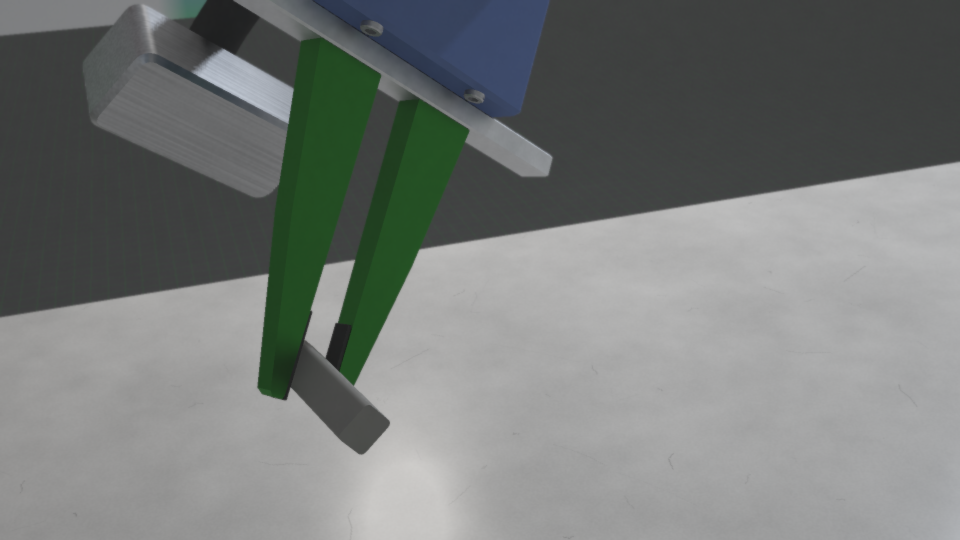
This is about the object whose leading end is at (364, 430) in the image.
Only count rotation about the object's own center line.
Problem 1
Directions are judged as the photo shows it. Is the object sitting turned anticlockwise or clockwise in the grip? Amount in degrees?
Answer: clockwise, 16°

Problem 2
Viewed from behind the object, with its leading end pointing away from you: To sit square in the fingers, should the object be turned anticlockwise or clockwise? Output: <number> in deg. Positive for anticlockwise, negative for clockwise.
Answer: -16

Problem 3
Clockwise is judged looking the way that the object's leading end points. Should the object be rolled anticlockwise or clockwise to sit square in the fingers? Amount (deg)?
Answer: clockwise, 16°

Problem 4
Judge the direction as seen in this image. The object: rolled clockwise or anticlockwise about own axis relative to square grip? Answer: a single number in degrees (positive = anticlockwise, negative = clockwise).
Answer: -16
